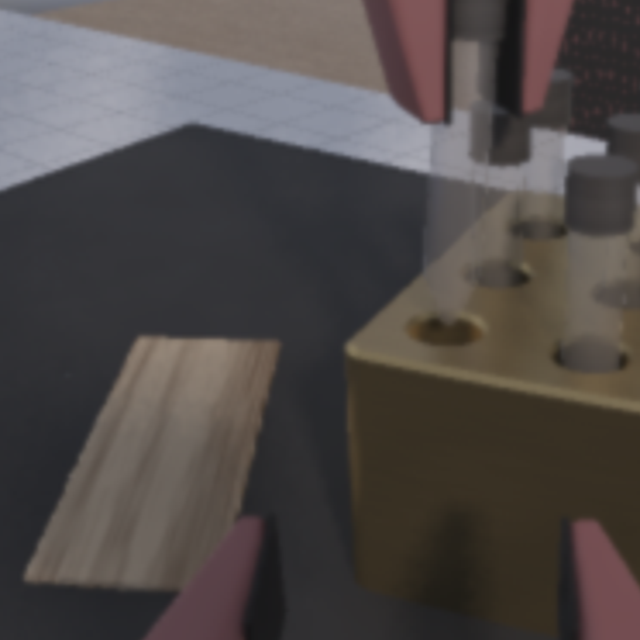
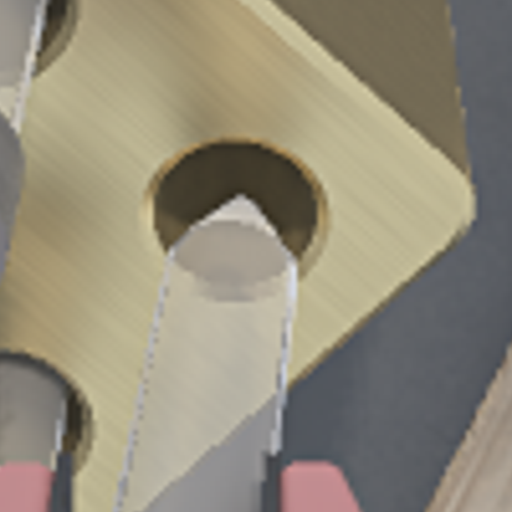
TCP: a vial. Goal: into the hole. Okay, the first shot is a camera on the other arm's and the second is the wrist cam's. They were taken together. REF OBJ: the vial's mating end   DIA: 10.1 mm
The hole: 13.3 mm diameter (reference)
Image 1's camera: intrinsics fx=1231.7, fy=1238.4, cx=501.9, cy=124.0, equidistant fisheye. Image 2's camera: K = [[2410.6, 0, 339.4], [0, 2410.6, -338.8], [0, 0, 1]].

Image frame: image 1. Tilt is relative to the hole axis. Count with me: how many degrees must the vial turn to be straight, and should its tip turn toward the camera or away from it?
3 degrees, away from the camera.
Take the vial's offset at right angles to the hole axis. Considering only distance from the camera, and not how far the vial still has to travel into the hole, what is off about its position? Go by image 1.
It is too close to the camera
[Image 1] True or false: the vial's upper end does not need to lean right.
true
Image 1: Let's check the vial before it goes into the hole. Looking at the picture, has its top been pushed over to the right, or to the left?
Right
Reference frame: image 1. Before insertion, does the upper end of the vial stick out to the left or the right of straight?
right
